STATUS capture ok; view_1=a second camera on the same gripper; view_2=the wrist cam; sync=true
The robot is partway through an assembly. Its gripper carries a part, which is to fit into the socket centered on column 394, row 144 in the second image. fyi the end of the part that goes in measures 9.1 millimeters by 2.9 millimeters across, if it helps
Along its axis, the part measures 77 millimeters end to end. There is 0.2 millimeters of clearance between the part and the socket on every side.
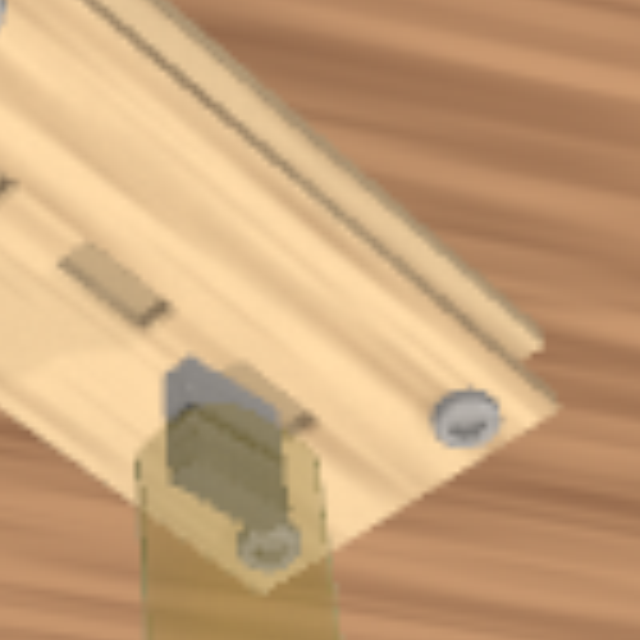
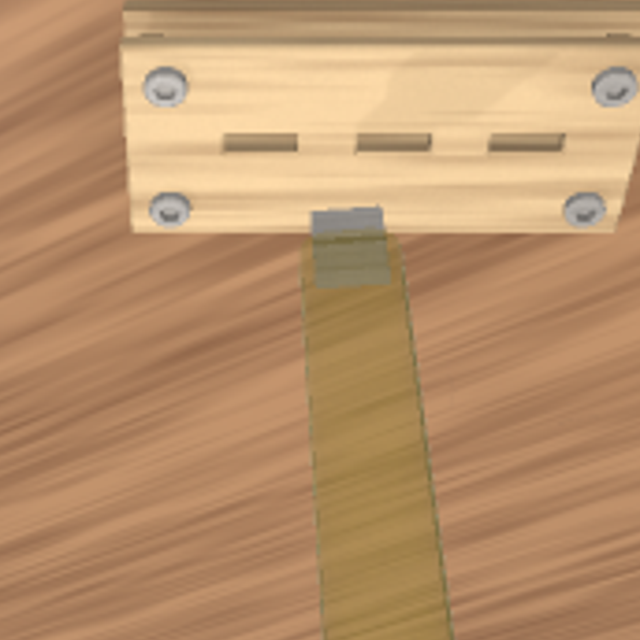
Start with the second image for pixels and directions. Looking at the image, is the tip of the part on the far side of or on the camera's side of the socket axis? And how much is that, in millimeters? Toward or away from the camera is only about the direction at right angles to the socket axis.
2.9 mm to the far side
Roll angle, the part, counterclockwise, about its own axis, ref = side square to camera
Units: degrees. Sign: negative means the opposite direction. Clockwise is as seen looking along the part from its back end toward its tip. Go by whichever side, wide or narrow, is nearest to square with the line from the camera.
-2
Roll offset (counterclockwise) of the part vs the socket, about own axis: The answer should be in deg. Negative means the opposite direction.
6
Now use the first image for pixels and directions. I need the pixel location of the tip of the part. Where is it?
x=220, y=391
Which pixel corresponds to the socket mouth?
x=114, y=290
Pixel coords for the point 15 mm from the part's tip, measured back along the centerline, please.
x=233, y=539
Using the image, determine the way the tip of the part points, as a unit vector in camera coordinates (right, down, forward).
[0.00, -0.68, 0.73]
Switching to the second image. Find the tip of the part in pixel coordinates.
x=346, y=216
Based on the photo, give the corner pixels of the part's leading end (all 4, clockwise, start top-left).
x=311, y=211, x=380, y=205, x=380, y=221, x=313, y=226
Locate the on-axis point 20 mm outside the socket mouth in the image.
x=410, y=252
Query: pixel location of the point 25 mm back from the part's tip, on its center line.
x=361, y=366
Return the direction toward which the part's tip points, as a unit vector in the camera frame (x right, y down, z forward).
[0.00, -0.68, 0.73]
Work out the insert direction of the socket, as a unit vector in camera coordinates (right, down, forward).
[0.00, -0.68, 0.73]
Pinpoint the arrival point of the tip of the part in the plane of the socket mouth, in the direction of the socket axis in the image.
x=341, y=168
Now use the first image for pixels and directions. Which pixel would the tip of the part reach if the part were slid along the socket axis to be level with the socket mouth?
x=212, y=308
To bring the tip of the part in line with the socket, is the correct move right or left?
Left
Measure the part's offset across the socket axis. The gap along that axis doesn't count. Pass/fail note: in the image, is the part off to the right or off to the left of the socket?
Off to the right
